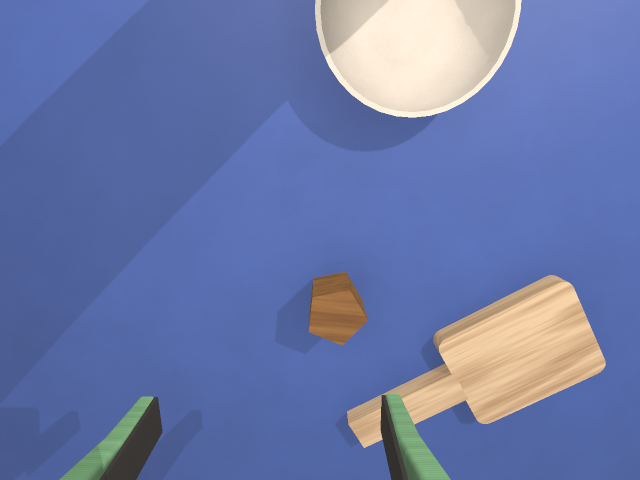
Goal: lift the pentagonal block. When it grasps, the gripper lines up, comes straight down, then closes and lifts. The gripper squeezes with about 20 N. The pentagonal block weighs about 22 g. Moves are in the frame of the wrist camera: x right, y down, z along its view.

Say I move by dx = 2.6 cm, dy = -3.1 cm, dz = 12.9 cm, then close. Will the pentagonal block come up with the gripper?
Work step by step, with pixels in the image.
Open fingertips: (279, 280) and (387, 279)
Their height above the table: 1.5 cm
Way in: clear.
The fingers overlap it by 2.1 cm from their tips.
Width at the pads: 2.8 cm
Once gripped, the pads press on it about 20° from head-on.
Weight: about 22 g
Center of mass: (335, 305), 1.5 cm horizontally from the middle of where it's gripped
The pads can hold that.
Answer: Yes
